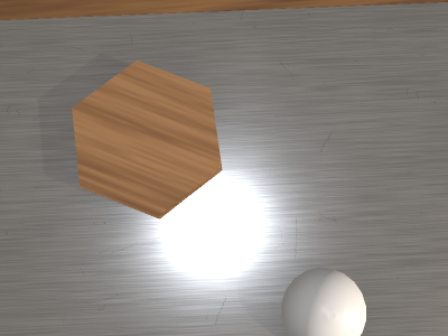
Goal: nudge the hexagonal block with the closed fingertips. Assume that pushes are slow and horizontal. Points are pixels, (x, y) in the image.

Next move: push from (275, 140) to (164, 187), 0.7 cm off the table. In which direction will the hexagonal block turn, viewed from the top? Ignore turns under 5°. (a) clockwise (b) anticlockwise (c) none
a
